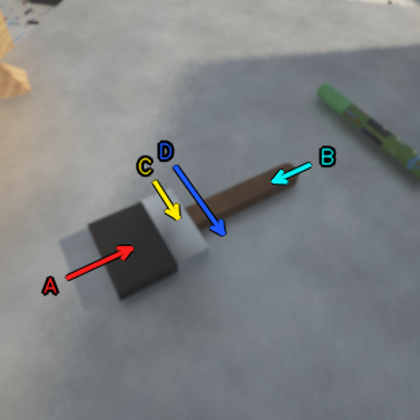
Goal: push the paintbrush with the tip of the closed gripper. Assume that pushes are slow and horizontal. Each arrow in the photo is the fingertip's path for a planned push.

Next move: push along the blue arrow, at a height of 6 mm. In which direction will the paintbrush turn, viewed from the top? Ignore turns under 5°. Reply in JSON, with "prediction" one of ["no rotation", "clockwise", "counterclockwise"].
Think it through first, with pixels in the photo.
The push goes from (175, 167) to (222, 233).
In the photo, it goes mostly down.
The center of mass is at (182, 223).
The push's line passes right of the center of mass.
Pushing down, right of the center of mass, turns it clockwise.
Answer: {"prediction": "clockwise"}
